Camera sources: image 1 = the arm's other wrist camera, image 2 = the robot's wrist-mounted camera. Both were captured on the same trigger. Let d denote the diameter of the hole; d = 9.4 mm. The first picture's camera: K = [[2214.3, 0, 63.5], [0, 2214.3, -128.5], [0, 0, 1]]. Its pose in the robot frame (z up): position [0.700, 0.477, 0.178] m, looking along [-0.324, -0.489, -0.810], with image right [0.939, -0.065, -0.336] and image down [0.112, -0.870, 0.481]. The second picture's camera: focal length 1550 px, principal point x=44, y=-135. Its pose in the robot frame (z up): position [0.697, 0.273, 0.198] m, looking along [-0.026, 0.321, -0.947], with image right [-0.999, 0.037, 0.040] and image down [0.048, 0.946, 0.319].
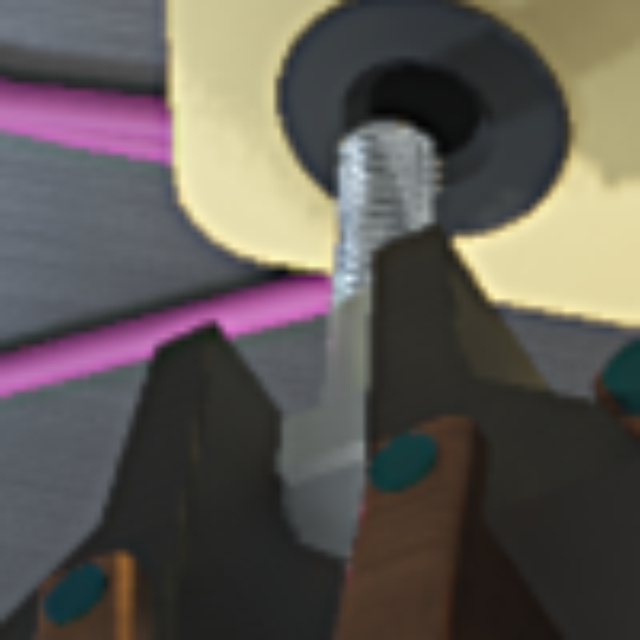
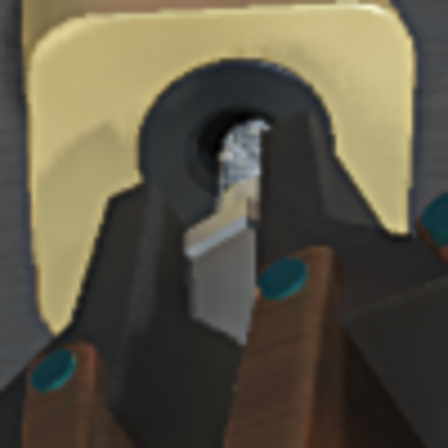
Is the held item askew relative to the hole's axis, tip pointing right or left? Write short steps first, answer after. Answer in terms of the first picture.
Tip at x=388, y=155
10 mm back along its center line: x=384, y=245
If it were straight, that would be at x=361, y=230
The difference has a component of 27.4 px right
At about 12.99 px/mm, that's 27.4 / 12.99 = 2.1 mm
Its back end leans asin(2.1 / 10) = 12° that way, so its tip points left
=> left

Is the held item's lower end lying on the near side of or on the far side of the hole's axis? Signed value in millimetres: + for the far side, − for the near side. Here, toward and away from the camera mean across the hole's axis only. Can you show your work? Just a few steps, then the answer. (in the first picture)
The first picture: tip at x=388, y=155, hole at x=418, y=123
The second picture: tip at x=255, y=152, hole at x=236, y=152
Let g be the gap along the axis, d the offset away from the first picture's camera, and s the offset to the right in the first picture
s ≈ -1.3 mm
In the first picture it looks 3.3 mm out along the axis: 0.61 g + 0.79 d = 3.3
In the second picture it looks 0.7 mm out along the axis: 0.51 g - 0.74 d - 0.45 s = 0.7
Solving: g = 3.0 mm, d = 1.9 mm
=> +1.9

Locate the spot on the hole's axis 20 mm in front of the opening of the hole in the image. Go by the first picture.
x=363, y=276

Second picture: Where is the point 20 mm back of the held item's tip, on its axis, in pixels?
x=252, y=221

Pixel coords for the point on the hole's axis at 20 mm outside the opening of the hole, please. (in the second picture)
x=265, y=242

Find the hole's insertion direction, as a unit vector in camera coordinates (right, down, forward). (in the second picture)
[-0.04, -0.32, 0.95]

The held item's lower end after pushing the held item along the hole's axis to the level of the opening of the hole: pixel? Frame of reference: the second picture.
x=251, y=140

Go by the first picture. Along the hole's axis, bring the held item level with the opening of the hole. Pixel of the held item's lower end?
x=396, y=135

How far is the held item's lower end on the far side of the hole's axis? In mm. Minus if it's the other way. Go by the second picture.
-0.9
